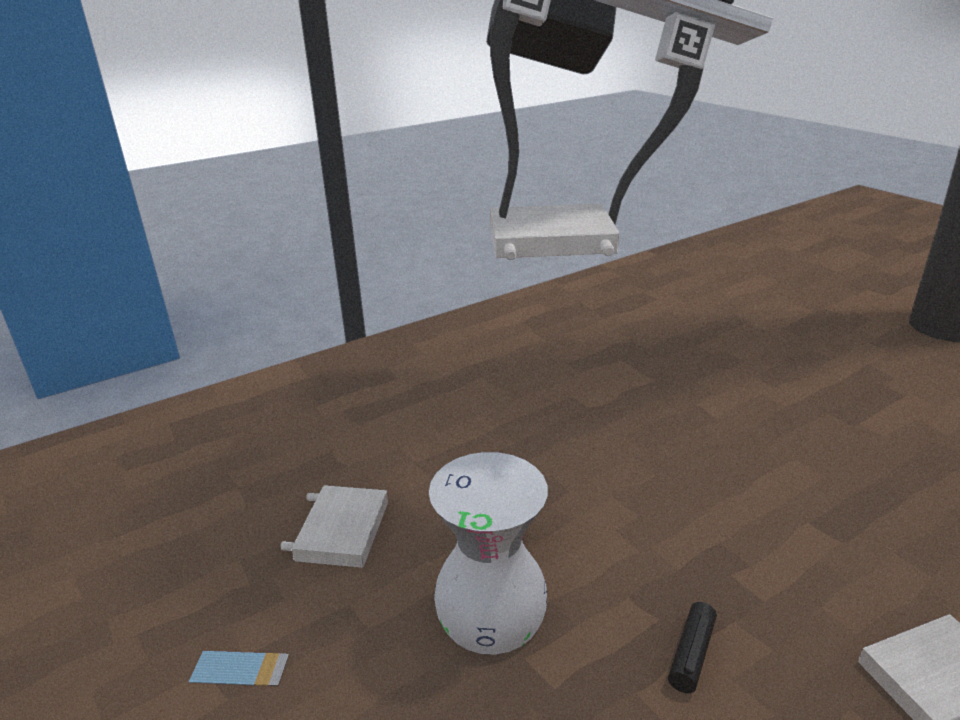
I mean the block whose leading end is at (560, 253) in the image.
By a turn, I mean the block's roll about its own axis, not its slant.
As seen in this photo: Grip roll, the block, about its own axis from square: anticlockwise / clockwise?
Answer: anticlockwise
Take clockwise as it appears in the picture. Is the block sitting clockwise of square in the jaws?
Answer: no
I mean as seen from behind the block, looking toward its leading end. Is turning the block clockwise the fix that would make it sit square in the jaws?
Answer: no
